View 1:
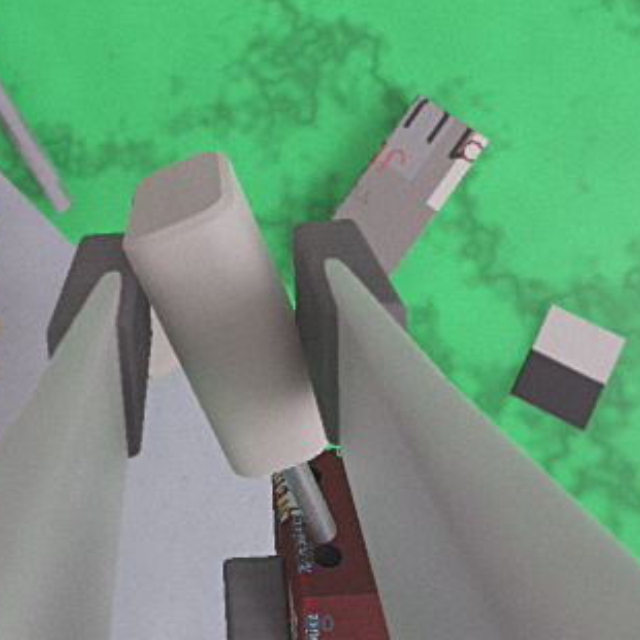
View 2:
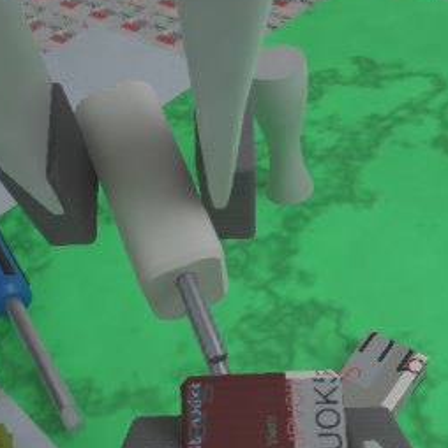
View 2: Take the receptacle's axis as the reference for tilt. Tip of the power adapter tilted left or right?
Right
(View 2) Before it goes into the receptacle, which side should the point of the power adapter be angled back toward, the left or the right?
It should be angled back toward the left.
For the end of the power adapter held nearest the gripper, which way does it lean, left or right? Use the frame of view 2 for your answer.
left
